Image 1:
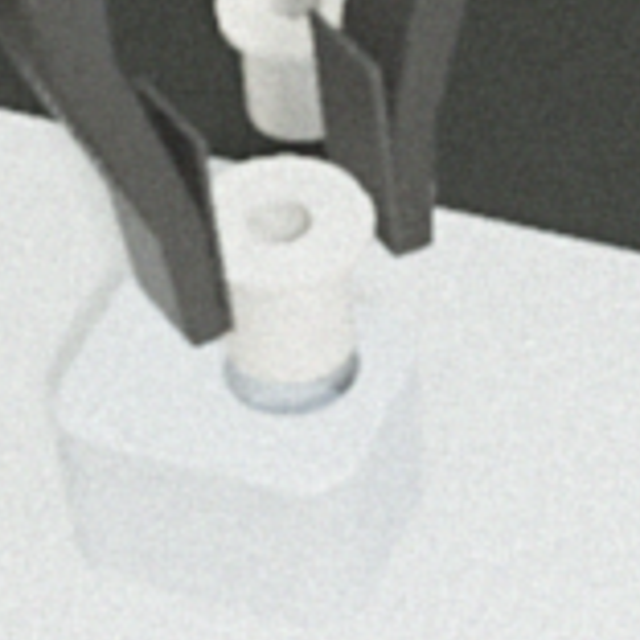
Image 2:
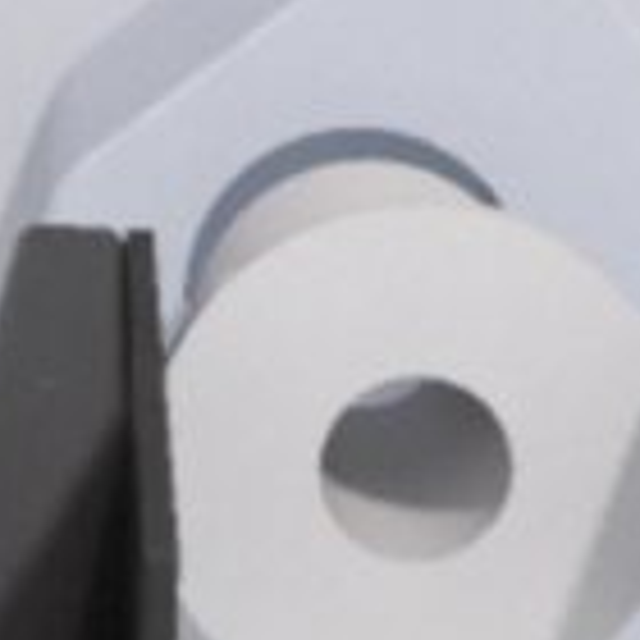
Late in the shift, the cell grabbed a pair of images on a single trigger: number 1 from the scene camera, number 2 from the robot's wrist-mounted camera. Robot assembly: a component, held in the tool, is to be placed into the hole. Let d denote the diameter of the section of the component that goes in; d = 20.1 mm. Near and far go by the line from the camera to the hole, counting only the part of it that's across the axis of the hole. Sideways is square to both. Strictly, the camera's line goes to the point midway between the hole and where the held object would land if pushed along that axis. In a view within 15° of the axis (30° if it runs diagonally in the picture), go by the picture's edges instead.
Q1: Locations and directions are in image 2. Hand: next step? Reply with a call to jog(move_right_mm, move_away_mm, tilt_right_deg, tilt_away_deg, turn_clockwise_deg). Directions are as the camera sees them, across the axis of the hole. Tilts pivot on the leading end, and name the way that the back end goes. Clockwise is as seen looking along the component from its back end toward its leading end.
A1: jog(0.2, 0.2, 0, 0, 0)
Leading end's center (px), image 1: [290, 334]
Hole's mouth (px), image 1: [291, 366]
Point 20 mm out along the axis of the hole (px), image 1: [282, 271]
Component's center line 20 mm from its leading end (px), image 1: [281, 238]
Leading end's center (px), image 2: [363, 327]
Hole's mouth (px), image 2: [355, 295]
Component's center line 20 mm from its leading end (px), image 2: [407, 446]
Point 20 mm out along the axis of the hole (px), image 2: [396, 405]
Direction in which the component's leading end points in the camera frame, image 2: [-0.01, -0.13, 0.99]
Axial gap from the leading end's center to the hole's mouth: 7 mm
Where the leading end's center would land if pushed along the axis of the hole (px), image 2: [351, 293]
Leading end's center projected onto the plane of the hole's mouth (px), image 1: [293, 366]
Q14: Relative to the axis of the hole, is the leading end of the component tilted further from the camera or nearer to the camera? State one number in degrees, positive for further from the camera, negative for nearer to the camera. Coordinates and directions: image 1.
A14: 0
